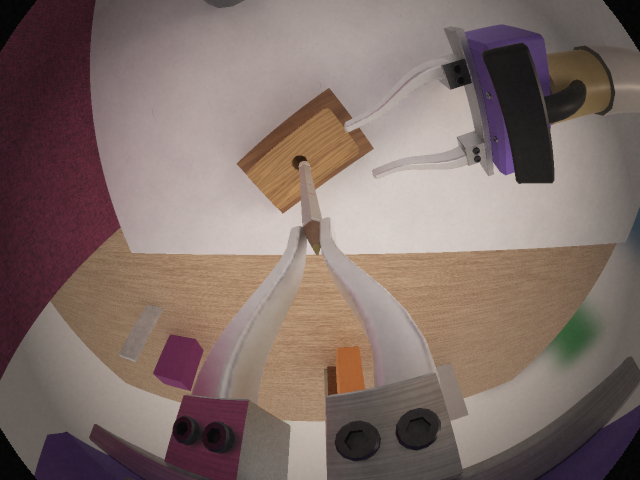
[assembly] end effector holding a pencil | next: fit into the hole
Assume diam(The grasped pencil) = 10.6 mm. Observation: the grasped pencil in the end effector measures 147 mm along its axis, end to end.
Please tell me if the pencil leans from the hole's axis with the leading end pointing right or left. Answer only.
left
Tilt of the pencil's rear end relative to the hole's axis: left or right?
right
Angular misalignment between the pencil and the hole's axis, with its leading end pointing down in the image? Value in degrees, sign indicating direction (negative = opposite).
1.2
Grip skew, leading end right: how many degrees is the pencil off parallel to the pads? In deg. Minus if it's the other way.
-4.9
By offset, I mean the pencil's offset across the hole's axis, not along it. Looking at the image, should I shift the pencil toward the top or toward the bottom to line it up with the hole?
Shift it toward the top of the image.
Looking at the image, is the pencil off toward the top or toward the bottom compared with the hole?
It's off toward the bottom of the image.
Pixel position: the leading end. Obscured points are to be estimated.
x=304, y=166
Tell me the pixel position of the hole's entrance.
x=299, y=162
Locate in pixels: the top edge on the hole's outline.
x=299, y=155
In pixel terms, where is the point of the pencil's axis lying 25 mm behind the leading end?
x=305, y=172
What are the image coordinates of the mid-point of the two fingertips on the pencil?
x=313, y=229
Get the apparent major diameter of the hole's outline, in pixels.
15
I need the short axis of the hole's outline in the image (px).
15
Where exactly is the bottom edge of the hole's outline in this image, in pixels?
x=299, y=170
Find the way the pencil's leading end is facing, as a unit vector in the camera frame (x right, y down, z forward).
[-0.09, -0.51, 0.85]
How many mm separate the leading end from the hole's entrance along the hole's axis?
Can't tell exactly when looking along the axis: roughly 0 to 18 mm. A look from the side would settle it.
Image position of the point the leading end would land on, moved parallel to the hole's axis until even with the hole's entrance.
x=304, y=164
